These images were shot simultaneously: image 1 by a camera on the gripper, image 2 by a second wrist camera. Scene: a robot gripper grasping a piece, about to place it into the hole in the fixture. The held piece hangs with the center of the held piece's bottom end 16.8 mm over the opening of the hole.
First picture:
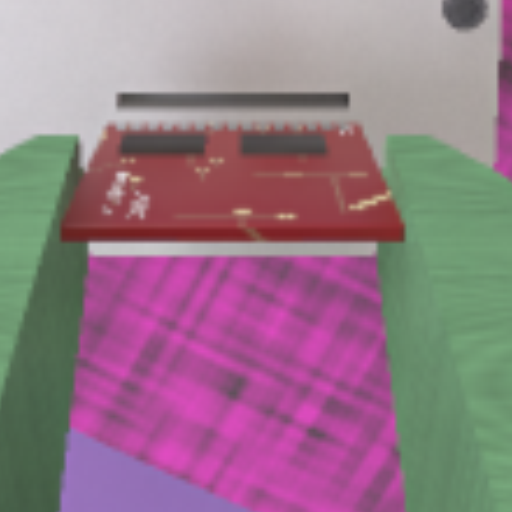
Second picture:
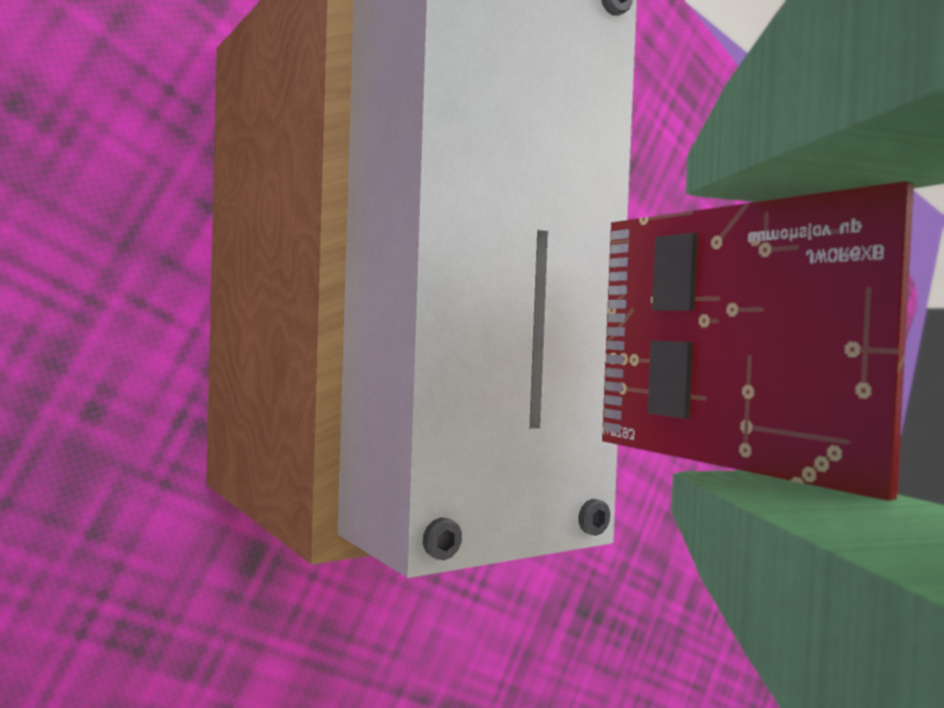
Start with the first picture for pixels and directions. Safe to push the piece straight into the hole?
Yes. It's lined up and straight, so slide it straight in.
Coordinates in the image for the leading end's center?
[233, 128]
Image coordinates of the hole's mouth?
[233, 101]
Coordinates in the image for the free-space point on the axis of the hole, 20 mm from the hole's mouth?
[233, 135]
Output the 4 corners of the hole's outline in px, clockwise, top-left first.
[117, 93], [349, 93], [349, 109], [117, 109]
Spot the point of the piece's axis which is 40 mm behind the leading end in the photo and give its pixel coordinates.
[232, 226]
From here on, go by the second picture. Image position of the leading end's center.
[609, 332]
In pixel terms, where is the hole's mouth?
[538, 329]
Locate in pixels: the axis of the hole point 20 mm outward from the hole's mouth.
[624, 333]
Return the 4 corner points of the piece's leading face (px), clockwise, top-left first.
[609, 222], [617, 223], [608, 440], [600, 441]
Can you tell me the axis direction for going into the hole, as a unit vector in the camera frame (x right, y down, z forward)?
[-0.55, -0.05, 0.84]
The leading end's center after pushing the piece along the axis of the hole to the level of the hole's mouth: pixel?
[538, 329]
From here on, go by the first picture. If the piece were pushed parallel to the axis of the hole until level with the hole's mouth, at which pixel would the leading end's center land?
[233, 100]
